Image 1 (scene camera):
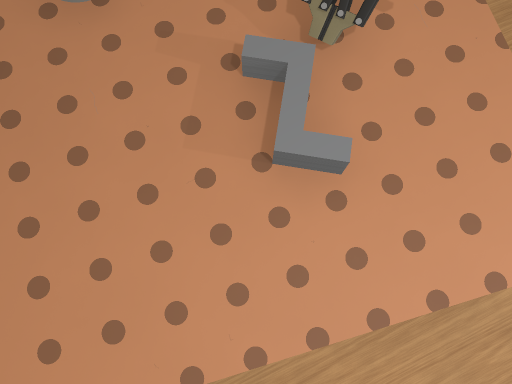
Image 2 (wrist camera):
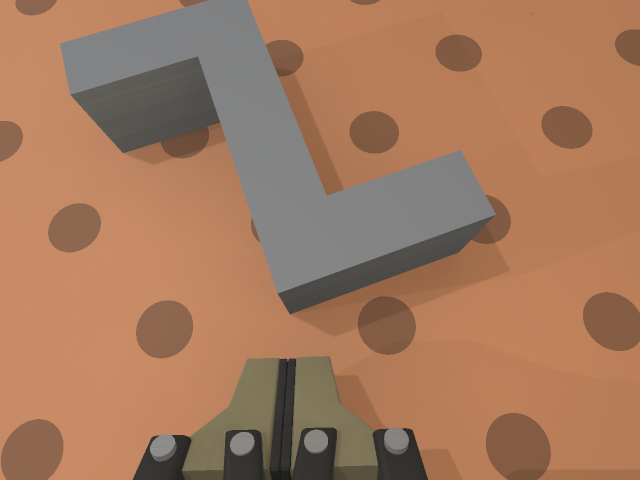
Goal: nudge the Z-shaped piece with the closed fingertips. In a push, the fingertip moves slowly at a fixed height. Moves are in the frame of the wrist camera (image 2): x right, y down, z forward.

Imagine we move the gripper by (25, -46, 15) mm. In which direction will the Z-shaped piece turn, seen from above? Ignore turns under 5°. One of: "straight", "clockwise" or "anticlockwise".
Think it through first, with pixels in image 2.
The push goes from (290, 383) to (379, 207).
In image 2, it goes mostly up.
The center of mass is at (266, 151). Projected to the push's height, it's at (268, 159).
The push's line passes right of the center of mass.
Pushing up, right of the center of mass, turns it counterclockwise.
Answer: anticlockwise

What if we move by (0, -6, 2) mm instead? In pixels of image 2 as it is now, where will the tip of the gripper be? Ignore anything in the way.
(291, 356)
